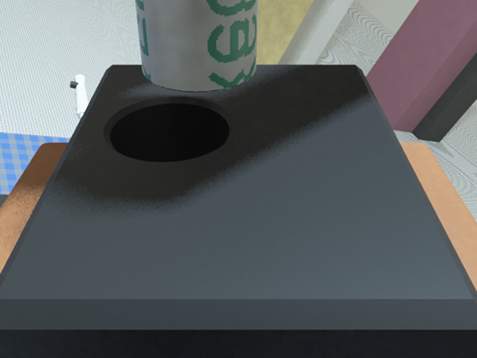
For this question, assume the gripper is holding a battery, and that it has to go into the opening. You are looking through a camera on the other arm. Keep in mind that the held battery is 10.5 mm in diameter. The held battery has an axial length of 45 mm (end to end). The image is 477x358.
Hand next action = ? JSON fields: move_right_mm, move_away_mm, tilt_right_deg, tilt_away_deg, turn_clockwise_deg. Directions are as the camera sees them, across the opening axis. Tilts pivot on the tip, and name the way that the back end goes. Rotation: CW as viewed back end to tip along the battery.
{"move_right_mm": -3.2, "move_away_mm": -1.0, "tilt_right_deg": 0, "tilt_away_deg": 0, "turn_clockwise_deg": 0}
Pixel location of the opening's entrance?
[169, 125]
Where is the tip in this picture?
[199, 70]
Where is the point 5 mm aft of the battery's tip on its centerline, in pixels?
[197, 16]
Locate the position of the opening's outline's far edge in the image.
[169, 98]
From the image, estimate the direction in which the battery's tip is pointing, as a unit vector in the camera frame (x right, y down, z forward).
[0.00, 0.82, 0.57]
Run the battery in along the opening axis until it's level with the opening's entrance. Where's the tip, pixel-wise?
[201, 119]
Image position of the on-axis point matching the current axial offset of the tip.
[165, 76]
